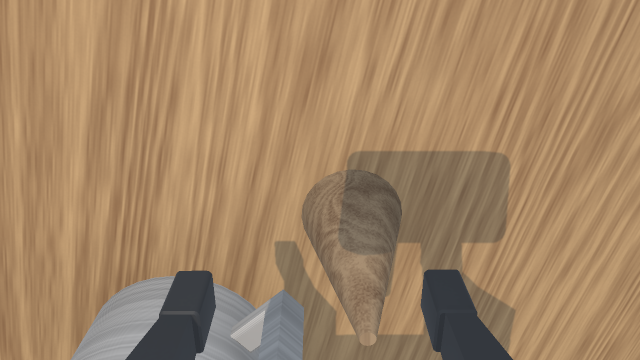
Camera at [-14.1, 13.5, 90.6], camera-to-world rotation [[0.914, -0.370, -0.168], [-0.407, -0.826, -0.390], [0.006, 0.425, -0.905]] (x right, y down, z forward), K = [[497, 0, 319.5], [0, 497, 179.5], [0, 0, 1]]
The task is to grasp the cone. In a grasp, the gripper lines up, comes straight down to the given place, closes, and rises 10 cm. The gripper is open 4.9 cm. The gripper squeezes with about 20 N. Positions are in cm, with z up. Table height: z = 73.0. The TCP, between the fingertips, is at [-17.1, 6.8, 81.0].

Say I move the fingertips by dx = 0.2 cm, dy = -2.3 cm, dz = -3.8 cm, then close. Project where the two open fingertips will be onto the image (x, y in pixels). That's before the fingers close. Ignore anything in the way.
[277, 266] and [428, 266]

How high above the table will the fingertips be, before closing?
4.2 cm

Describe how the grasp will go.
It's held firmly, and lifts cleanly.

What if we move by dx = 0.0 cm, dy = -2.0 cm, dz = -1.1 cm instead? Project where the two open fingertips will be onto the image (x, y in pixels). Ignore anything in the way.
[258, 320] and [438, 319]

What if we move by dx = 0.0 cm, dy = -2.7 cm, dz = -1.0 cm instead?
[269, 338] and [446, 337]
